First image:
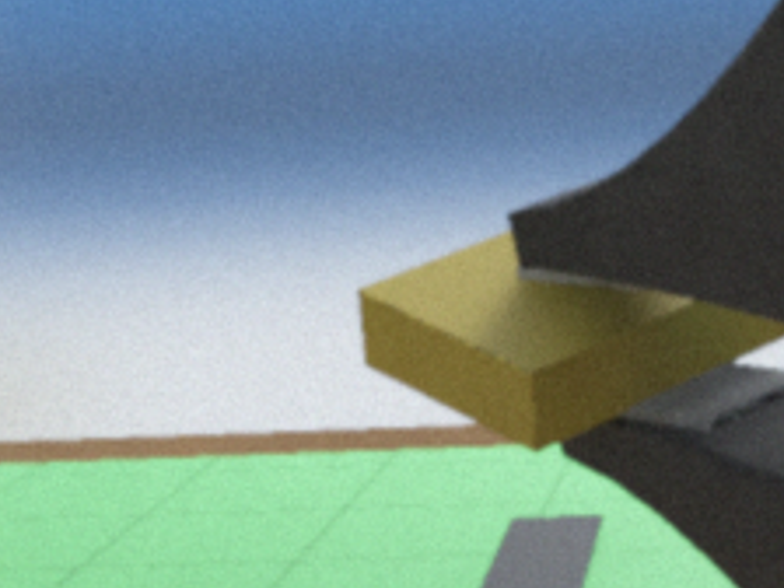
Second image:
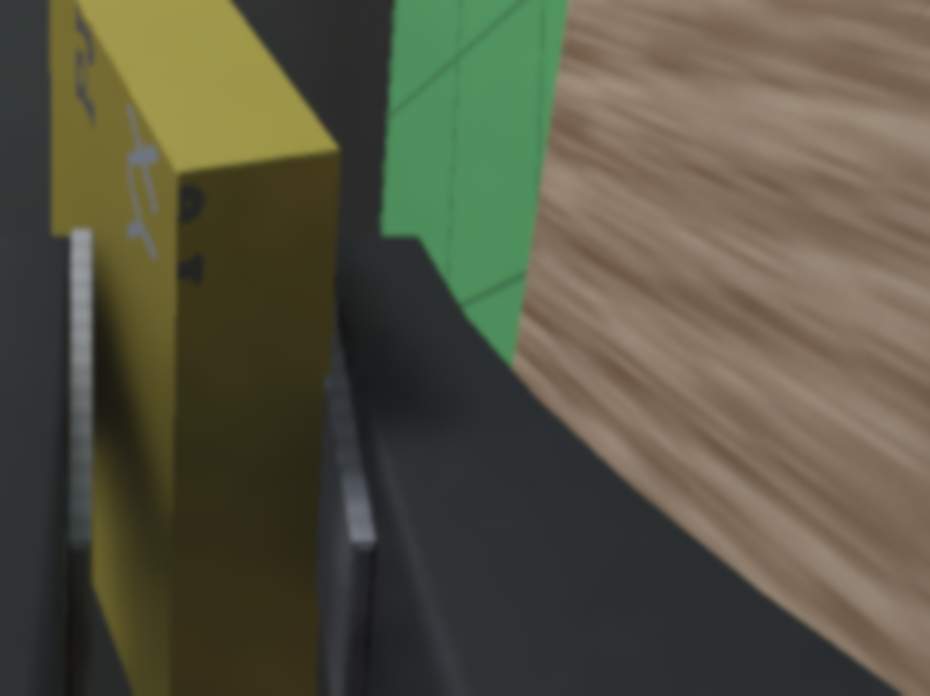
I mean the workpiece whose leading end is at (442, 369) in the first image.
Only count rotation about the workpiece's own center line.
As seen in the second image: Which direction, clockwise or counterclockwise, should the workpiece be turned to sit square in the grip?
clockwise

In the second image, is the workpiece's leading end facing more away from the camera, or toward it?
away

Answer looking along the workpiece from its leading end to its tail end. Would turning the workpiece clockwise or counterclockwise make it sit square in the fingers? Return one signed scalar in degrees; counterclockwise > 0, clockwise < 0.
14.9

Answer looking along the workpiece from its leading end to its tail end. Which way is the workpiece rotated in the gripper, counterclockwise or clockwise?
clockwise
